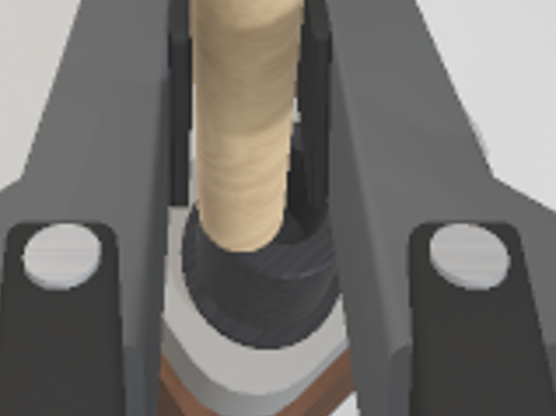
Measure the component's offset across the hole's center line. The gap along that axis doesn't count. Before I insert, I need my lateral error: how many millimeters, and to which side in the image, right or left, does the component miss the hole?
4.7 mm, left
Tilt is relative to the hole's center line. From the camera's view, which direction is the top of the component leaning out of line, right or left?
Left
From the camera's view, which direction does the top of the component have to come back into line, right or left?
Right
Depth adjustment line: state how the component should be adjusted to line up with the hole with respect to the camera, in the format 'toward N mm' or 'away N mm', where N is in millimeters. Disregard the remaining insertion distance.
away 8.1 mm
